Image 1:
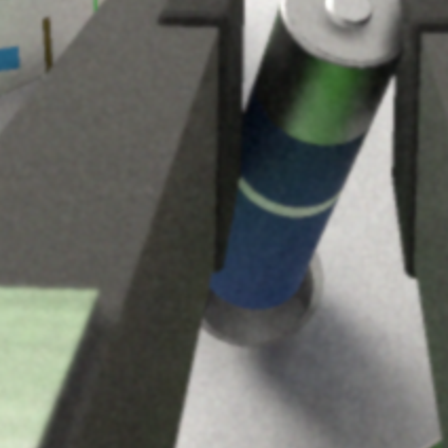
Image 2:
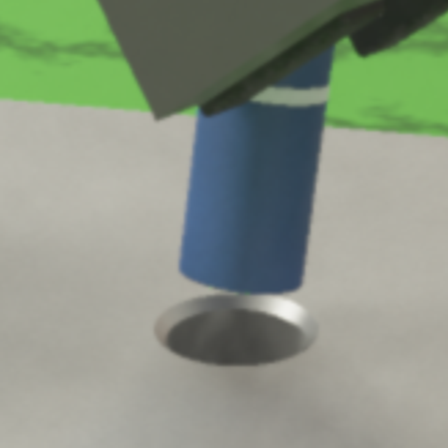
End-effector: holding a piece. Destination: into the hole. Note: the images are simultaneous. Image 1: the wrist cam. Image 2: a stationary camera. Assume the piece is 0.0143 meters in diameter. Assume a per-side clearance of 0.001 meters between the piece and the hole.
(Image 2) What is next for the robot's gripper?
Tilt the piece's tail end 7° to the left and 11° toward the viewer, pivoting on its tip. Then slide it straight in.

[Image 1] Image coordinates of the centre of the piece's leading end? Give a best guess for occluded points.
[250, 260]

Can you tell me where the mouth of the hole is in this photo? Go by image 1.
[253, 279]

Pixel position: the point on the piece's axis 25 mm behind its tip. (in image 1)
[294, 148]

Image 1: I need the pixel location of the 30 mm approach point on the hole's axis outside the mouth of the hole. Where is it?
[248, 155]

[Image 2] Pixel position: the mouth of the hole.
[236, 329]

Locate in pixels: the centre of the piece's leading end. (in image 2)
[240, 279]

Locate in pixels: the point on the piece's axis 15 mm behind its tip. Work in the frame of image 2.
[256, 150]

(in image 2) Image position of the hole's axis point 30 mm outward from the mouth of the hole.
[236, 84]

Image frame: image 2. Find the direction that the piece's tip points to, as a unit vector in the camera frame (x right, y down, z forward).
[-0.14, 0.92, 0.37]

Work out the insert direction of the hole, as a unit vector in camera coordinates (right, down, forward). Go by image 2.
[-0.02, 0.83, 0.55]

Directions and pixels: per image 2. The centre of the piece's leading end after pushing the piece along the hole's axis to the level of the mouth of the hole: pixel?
[240, 331]

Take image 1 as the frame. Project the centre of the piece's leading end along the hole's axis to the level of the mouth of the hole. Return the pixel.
[252, 284]
